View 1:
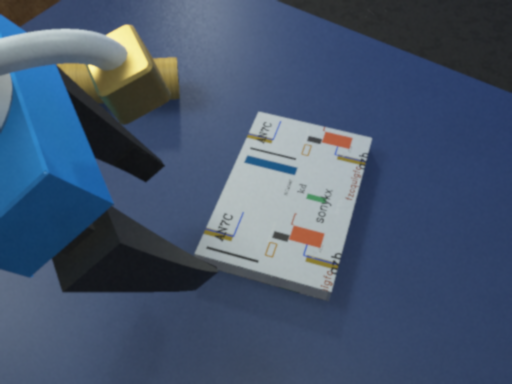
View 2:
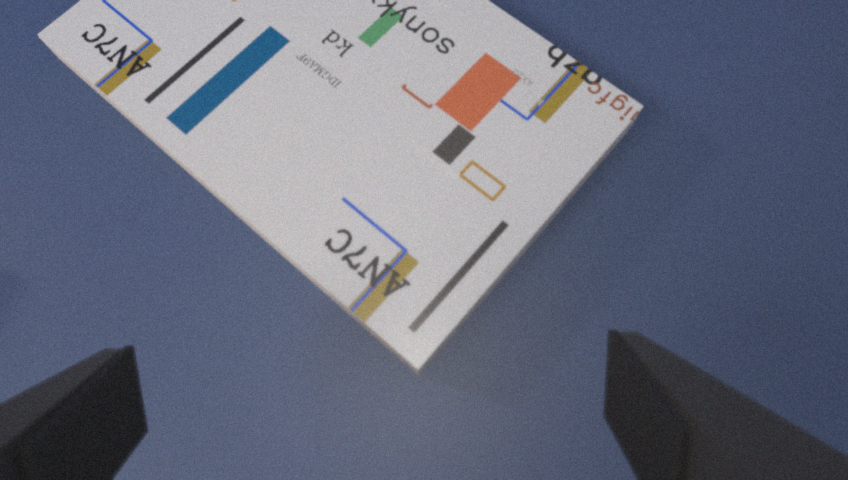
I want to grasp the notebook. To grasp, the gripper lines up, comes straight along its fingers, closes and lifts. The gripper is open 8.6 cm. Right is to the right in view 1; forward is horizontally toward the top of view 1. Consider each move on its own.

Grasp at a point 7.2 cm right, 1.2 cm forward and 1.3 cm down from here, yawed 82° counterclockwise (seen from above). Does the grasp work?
No.

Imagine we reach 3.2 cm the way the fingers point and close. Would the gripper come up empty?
Yes.

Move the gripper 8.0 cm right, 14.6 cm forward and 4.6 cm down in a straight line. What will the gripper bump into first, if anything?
The notebook
